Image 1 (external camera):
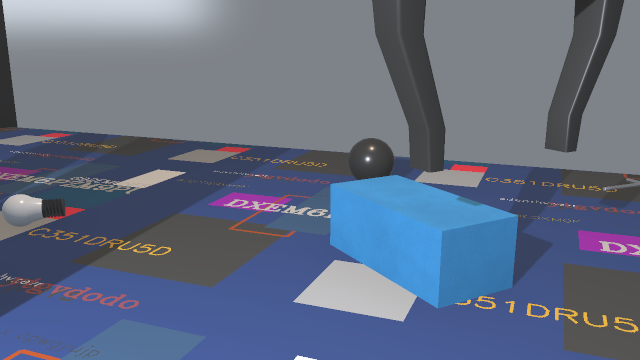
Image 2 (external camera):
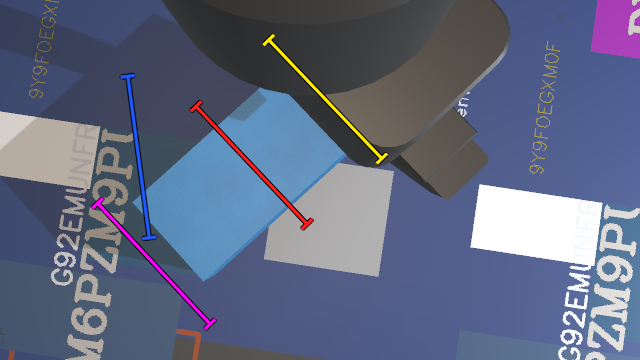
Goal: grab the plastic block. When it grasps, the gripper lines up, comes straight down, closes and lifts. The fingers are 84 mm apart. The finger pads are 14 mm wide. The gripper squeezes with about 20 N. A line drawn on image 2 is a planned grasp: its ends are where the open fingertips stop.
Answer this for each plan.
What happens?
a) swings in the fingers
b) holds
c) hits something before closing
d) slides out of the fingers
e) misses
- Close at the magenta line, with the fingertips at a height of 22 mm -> e
